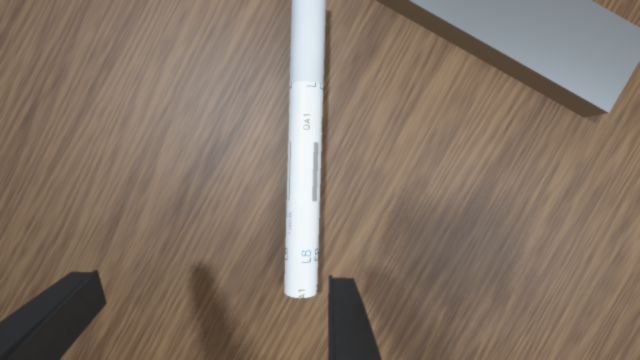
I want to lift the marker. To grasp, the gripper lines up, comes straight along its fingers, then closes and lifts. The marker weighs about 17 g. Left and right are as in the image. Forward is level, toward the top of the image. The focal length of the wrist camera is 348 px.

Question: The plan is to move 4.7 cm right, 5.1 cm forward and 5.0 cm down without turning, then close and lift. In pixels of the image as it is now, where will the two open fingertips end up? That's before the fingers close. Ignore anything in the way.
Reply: (264, 145) and (426, 148)

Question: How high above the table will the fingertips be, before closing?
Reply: 1.0 cm

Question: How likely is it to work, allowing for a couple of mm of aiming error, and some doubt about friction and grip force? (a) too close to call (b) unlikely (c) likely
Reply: c

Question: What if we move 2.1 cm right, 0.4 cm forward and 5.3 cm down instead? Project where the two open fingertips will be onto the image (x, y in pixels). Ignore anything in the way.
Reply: (213, 241) and (370, 244)

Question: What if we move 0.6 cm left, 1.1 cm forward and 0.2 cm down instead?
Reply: (87, 254) and (310, 259)

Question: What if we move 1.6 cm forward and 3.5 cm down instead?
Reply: (153, 224) and (327, 228)

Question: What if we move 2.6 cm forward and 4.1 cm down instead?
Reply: (158, 200) and (327, 203)
